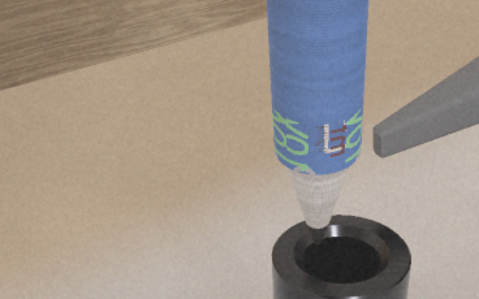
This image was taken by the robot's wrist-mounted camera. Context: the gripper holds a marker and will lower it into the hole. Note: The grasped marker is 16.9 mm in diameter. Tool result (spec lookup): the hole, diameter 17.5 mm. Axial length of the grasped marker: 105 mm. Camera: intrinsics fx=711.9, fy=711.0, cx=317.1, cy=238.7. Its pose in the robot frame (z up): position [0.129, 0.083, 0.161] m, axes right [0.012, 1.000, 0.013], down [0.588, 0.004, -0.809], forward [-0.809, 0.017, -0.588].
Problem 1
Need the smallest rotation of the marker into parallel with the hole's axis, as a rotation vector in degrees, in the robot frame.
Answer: [-1, -8, 0]
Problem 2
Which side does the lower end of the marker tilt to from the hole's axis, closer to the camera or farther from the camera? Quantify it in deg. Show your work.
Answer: Lower end at (317, 242)
50 mm back along its center line: (317, 31)
If it were straight, that would be at (321, 15)
The difference has a component of 13.4 px closer to the camera
At about 1.97 px/mm, that's 13.4 / 1.97 = 6.8 mm
Its rear end leans asin(6.8 / 50) = 8° that way, so its lower end points farther from the camera
Answer: 8 degrees farther
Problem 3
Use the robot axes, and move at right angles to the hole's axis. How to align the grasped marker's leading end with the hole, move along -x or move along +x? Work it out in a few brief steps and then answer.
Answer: Move right ≈ 5.3 mm, along [0.04, 1.00, 0.00]
Move farther from the camera ≈ -1.4 mm, along [-1.00, 0.04, 0.00]
x: 5.3 × 0.04 + -1.4 × -1.0 = 1.6 mm
Answer: +x
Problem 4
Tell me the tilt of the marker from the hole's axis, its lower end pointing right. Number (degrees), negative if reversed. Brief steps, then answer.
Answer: Lower end at (317, 242)
50 mm back along its center line: (317, 31)
If it were straight, that would be at (321, 15)
The difference has a component of 2.6 px left
At about 5.74 px/mm, that's 2.6 / 5.74 = 0.5 mm
Its rear end leans asin(0.5 / 50) = 1° that way, so its lower end points right
Answer: 1
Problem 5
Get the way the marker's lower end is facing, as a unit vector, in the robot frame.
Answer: [-0.14, 0.01, -0.99]
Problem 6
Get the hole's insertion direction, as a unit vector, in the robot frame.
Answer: [0.00, 0.00, -1.00]
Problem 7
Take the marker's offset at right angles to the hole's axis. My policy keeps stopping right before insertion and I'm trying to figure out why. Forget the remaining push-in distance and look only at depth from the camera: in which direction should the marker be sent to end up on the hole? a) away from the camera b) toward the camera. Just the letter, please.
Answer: b
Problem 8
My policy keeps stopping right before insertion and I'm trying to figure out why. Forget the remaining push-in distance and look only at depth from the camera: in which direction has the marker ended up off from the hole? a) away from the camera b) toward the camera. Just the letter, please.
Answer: a
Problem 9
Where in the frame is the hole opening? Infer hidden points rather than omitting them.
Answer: (341, 252)
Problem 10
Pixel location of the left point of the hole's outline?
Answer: (301, 251)
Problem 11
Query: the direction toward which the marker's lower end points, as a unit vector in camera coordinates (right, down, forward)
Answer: [0.00, 0.72, 0.69]
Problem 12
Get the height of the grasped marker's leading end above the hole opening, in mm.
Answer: 1.7
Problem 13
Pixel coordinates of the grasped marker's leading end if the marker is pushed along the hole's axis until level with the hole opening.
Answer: (317, 248)
